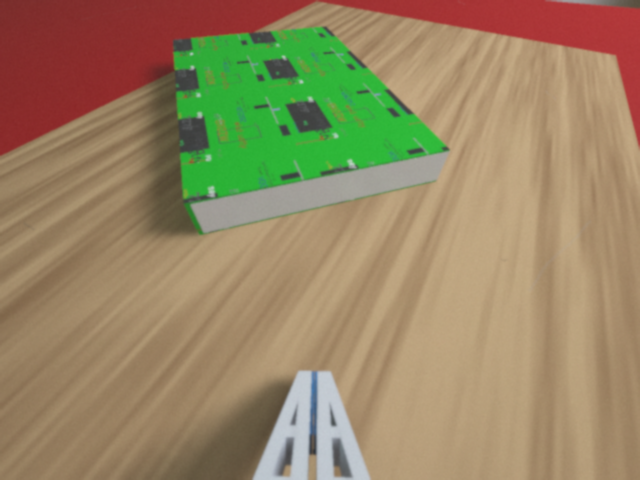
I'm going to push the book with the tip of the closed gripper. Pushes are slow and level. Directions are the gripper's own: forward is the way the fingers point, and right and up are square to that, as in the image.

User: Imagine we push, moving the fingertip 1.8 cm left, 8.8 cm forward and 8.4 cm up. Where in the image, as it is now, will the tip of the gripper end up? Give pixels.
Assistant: (288, 143)

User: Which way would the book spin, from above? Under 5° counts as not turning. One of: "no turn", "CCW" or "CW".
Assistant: no turn
